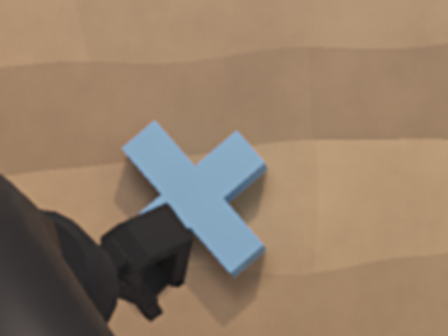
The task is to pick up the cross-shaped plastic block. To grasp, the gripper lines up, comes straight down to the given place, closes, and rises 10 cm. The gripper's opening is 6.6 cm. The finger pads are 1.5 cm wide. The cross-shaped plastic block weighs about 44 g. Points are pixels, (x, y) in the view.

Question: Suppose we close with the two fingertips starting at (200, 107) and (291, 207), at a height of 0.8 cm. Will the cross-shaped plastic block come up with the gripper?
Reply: Yes.
